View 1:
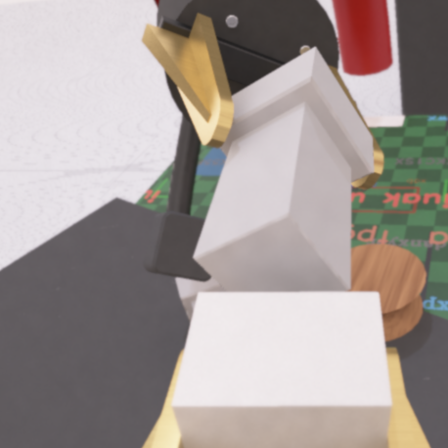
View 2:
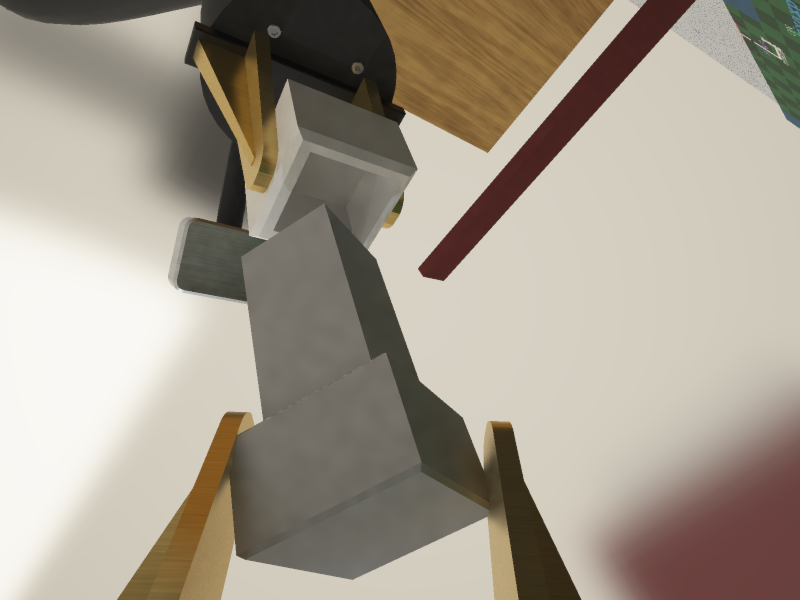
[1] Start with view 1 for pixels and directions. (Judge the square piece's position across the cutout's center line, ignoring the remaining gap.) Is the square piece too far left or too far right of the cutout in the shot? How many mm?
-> Left, 6.5 mm
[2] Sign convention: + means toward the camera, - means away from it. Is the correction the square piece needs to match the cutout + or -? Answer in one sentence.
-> The correction is -.
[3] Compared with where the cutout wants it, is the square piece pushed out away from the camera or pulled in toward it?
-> Pulled in
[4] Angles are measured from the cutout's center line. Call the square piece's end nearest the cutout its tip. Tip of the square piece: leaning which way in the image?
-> Left
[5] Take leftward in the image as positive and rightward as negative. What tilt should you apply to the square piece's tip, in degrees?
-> -2.8°
